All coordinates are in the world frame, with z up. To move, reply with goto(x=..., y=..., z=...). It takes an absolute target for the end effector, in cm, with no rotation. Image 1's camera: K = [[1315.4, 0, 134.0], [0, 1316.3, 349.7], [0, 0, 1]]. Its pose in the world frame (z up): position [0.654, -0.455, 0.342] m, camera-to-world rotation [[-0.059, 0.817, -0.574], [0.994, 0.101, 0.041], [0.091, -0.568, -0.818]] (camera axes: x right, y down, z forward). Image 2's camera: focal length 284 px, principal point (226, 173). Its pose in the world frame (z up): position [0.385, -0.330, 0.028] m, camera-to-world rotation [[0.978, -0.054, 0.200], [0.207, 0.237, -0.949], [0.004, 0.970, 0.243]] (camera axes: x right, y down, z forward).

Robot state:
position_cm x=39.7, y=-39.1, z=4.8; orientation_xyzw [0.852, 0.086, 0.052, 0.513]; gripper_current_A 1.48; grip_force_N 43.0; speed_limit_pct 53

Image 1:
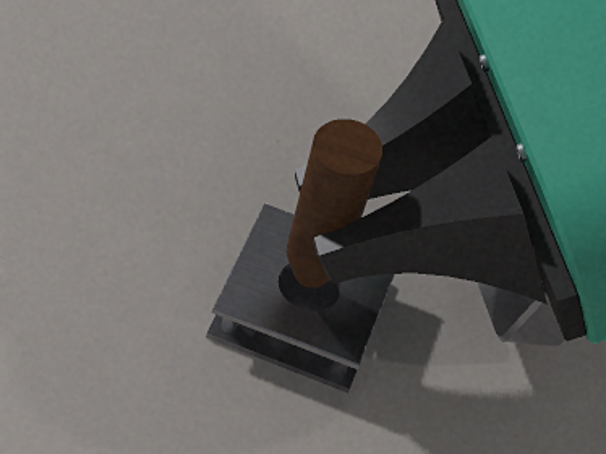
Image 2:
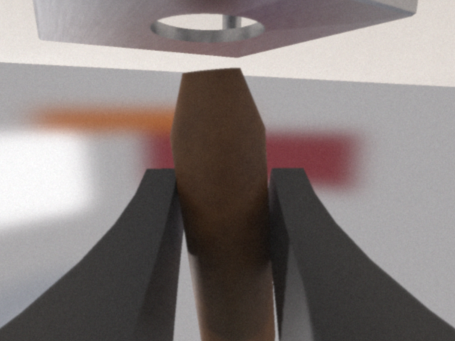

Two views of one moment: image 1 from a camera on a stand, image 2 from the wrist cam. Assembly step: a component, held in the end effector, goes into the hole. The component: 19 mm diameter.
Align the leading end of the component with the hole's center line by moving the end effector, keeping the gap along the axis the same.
goto(x=39.6, y=-39.0, z=4.8)
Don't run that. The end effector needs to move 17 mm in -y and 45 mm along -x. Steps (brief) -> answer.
Now at x=39.7, y=-39.1, z=4.8
Move by x=-4.5, y=-1.7, z=0.0
x: 39.7 - 4.5 = 35.2
y: -39.1 - 1.7 = -40.8
z: 4.8 + 0.0 = 4.8
Final answer: goto(x=35.2, y=-40.8, z=4.8)
